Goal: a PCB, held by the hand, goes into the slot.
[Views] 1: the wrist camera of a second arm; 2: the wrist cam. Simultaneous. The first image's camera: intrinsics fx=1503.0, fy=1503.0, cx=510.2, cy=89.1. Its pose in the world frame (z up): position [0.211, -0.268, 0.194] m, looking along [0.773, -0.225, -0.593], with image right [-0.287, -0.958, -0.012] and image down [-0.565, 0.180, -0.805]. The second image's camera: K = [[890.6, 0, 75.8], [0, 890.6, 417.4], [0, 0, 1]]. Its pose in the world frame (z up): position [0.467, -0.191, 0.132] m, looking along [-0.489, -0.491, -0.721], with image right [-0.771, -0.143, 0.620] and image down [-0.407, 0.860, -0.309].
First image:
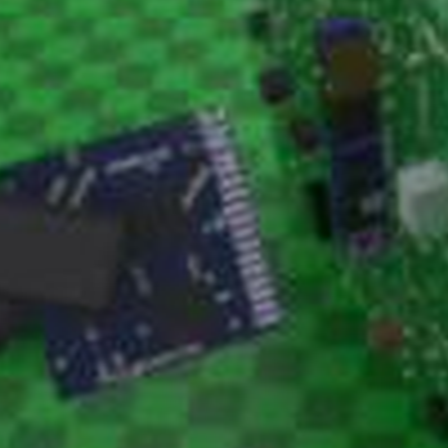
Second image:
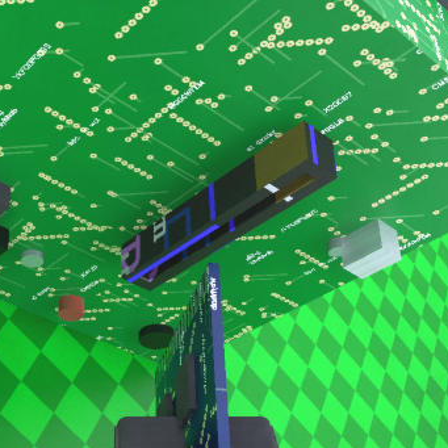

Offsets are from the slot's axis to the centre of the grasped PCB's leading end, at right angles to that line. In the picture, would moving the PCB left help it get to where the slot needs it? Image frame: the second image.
No
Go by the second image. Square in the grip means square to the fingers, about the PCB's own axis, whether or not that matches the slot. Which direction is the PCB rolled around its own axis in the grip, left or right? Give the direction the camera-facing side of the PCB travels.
right
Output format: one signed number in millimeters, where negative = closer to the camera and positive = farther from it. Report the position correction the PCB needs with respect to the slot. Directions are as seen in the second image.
-6
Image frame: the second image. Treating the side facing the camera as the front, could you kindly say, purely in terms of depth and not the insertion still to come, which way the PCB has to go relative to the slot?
Toward the front
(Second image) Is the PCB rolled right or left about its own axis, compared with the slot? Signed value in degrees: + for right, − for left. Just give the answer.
-30
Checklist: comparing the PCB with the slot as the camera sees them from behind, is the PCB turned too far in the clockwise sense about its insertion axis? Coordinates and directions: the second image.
No
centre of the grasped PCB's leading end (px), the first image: [254, 215]
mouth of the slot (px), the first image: [330, 147]
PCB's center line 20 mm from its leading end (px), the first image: [124, 256]
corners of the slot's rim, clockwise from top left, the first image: [317, 46], [322, 53], [342, 239], [337, 232]
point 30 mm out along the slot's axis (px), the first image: [136, 205]
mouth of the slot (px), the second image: [220, 232]
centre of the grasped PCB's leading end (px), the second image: [183, 323]
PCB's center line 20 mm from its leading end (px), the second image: [188, 435]
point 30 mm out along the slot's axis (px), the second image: [230, 399]
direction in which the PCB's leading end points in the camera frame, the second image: [0.01, -0.92, 0.40]
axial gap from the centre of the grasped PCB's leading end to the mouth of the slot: 13 mm
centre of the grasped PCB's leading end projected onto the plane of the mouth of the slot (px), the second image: [180, 255]
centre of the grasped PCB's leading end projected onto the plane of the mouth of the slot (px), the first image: [334, 190]
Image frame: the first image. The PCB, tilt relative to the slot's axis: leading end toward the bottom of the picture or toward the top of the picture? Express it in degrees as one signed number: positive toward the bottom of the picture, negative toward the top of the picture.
0
